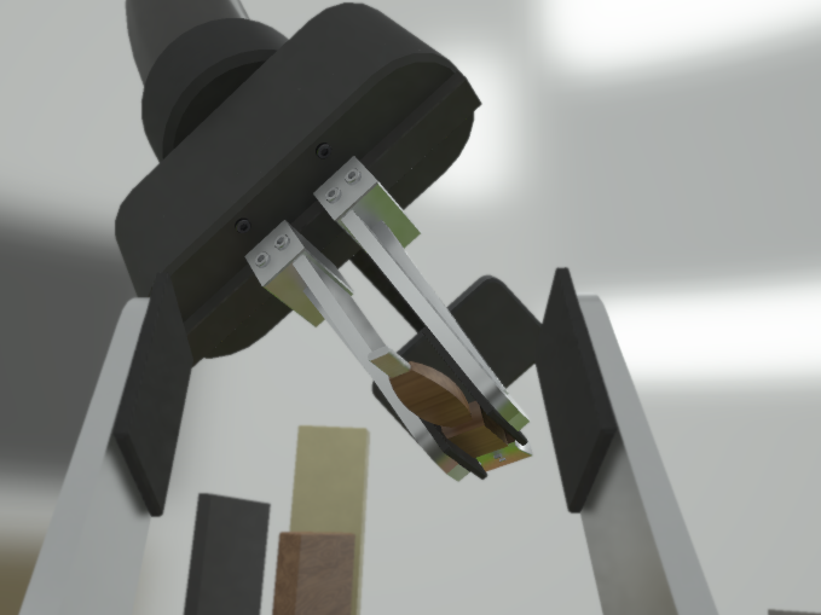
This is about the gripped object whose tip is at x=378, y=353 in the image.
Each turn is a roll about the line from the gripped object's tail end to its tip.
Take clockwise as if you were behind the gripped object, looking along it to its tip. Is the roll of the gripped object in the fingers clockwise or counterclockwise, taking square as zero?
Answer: Counterclockwise
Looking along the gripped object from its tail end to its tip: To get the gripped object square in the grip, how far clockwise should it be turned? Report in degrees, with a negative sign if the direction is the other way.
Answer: 21.9
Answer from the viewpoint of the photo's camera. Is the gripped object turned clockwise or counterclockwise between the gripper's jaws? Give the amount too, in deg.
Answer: Clockwise, 21.9 degrees
